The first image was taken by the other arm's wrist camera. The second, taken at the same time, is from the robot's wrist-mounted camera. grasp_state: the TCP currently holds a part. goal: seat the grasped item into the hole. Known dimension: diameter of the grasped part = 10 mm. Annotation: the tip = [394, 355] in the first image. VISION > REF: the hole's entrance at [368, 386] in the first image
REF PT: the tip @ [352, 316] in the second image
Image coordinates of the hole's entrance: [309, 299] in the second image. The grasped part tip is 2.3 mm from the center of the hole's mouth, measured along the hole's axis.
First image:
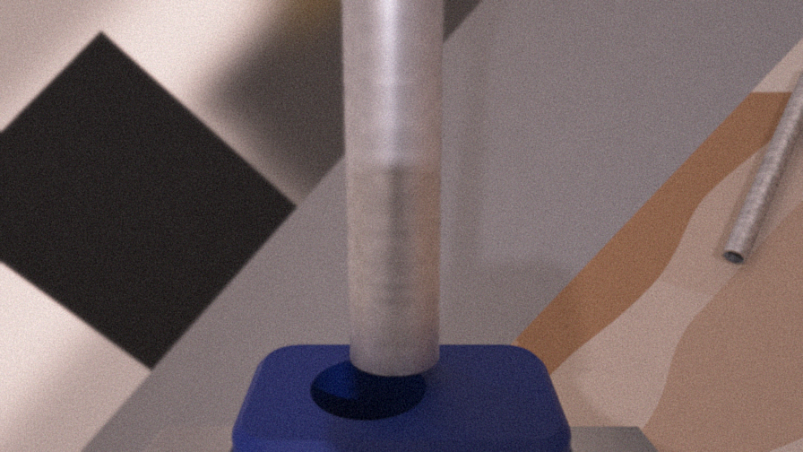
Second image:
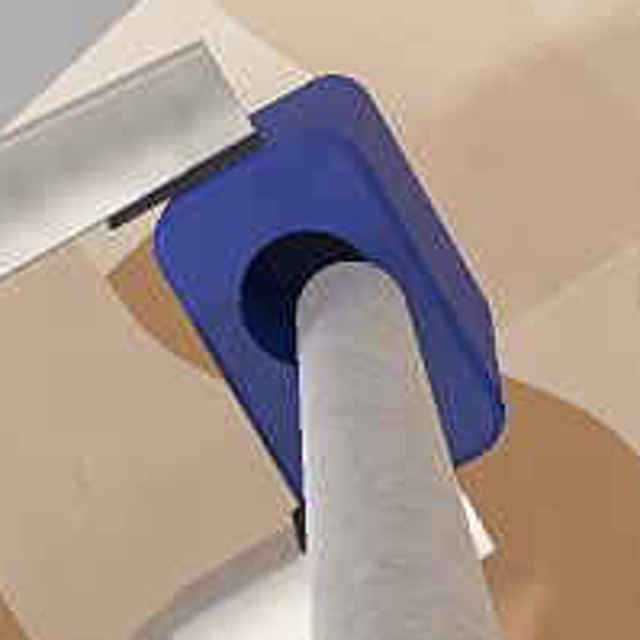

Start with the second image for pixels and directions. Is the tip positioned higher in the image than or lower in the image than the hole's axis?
lower

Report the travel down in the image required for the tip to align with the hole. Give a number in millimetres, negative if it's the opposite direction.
-1

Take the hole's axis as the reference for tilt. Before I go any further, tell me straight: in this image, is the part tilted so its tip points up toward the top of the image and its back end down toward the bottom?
No

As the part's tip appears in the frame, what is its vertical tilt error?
Tip tilted down

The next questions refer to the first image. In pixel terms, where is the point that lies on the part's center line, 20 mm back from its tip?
[393, 179]

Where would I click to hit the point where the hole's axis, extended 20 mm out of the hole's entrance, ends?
[365, 211]

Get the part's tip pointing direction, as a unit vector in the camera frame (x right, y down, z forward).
[0.00, 0.97, 0.25]

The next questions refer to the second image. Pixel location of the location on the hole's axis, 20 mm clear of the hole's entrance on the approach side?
[299, 351]

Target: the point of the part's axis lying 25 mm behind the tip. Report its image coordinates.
[361, 375]

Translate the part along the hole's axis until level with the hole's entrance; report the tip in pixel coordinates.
[352, 310]

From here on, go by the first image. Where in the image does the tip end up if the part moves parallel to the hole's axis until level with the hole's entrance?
[394, 373]
